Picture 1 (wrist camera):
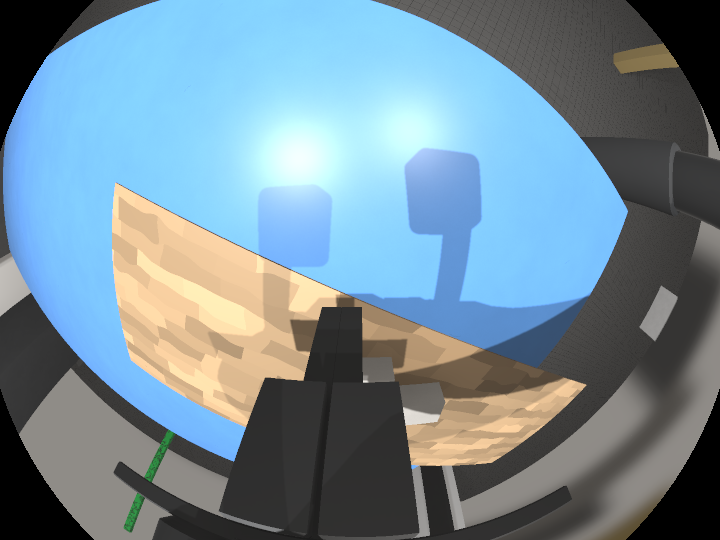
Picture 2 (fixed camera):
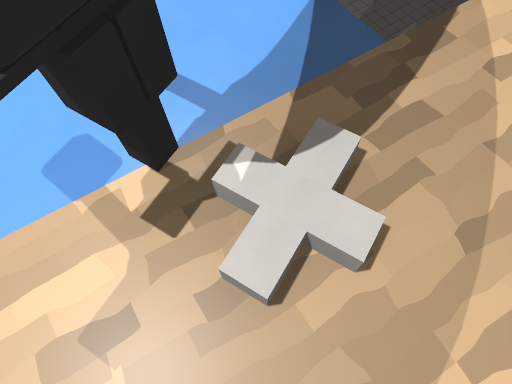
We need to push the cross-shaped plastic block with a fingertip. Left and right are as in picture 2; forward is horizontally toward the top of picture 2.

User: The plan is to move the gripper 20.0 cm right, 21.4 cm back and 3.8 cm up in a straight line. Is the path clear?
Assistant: Yes.
